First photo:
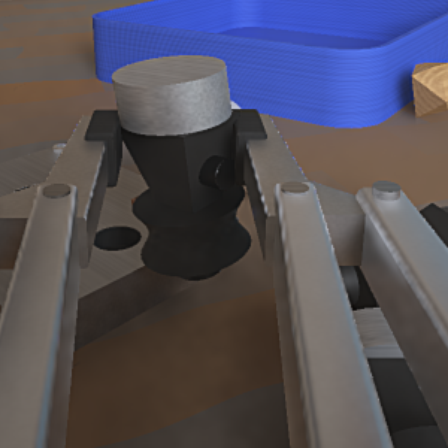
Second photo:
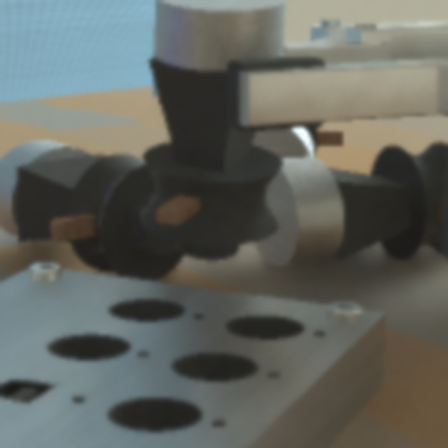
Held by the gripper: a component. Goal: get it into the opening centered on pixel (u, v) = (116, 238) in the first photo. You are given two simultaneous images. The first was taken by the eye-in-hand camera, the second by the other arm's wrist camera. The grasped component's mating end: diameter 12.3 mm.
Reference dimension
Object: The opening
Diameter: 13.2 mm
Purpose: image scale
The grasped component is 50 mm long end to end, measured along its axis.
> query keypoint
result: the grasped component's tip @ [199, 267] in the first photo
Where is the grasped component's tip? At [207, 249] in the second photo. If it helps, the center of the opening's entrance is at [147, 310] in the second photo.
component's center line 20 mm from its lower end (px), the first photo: [187, 191]
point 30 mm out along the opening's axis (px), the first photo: [110, 135]
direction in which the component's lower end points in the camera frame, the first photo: [0.14, 0.95, 0.28]
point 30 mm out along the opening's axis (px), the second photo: [147, 140]
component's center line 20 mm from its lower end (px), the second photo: [213, 150]
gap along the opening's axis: 3.3 mm
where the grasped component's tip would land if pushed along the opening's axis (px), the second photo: [207, 266]
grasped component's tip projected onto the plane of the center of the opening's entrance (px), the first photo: [199, 279]

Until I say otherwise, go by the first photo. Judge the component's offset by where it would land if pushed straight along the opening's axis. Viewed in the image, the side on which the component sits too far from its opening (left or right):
Right

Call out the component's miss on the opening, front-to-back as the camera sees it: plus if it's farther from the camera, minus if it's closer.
-22.6 mm

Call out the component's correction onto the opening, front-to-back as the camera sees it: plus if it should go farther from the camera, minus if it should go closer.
+22.6 mm

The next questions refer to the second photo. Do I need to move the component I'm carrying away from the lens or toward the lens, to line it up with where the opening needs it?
I need to move it toward the lens.

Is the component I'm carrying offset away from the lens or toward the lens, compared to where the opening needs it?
It's offset away from the lens.

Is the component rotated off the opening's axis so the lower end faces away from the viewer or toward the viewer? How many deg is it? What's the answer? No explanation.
6° away

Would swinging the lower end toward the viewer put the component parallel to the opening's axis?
yes

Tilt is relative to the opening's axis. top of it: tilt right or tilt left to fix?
left
